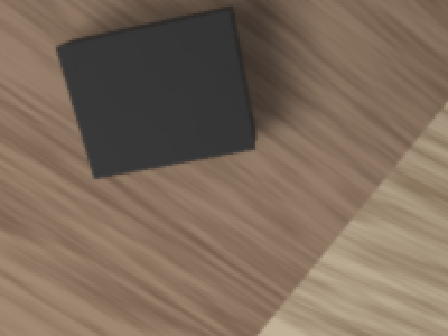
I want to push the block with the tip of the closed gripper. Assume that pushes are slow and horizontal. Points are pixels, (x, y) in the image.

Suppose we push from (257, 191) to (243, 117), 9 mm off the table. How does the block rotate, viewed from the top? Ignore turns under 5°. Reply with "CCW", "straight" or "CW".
CCW

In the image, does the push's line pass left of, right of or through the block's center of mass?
Right of it

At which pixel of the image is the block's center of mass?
(162, 93)
